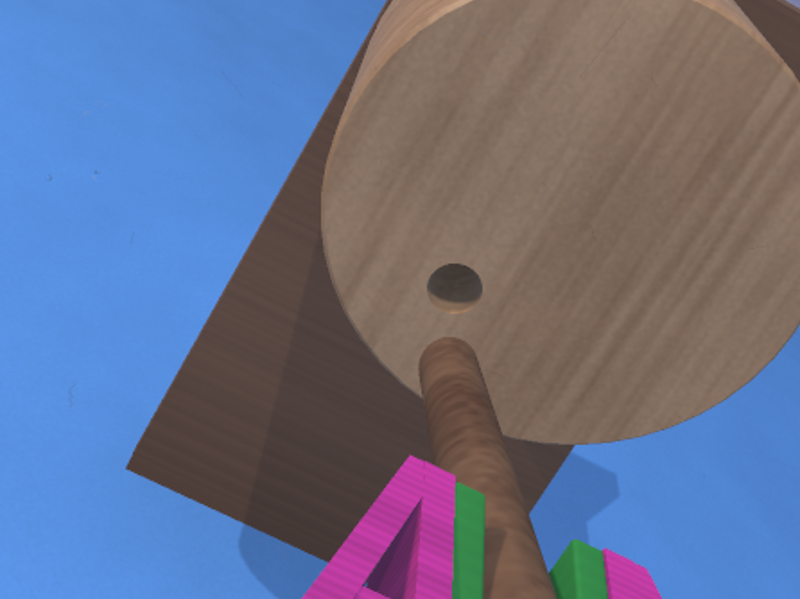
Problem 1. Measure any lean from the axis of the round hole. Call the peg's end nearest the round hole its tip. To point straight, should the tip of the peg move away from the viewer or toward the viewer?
toward

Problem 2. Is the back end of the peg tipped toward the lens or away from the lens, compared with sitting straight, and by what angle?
Toward the lens, 16.4°

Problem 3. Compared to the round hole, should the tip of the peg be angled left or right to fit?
Right.
